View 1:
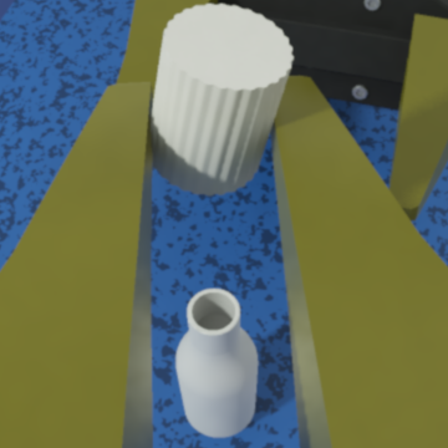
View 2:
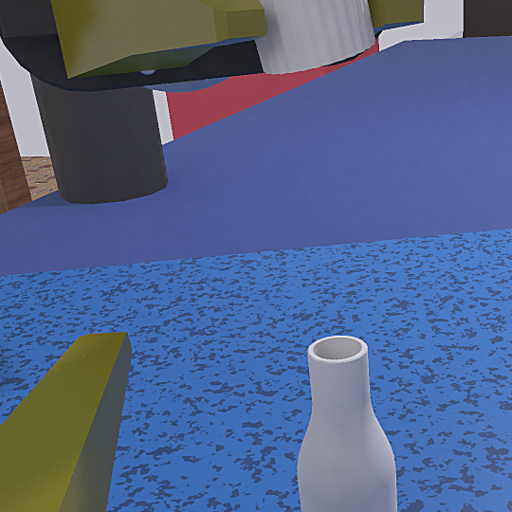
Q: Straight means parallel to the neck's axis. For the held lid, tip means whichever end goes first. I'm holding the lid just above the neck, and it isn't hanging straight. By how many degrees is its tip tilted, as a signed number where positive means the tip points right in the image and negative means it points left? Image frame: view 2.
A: 10.0°

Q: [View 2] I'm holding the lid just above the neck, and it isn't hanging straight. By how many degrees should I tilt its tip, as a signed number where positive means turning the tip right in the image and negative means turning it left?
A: -10.0°

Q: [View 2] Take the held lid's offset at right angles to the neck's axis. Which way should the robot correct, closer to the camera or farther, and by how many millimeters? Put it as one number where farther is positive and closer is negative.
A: +1.8 mm

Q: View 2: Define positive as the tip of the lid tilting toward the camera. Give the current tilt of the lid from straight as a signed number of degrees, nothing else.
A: -4.4
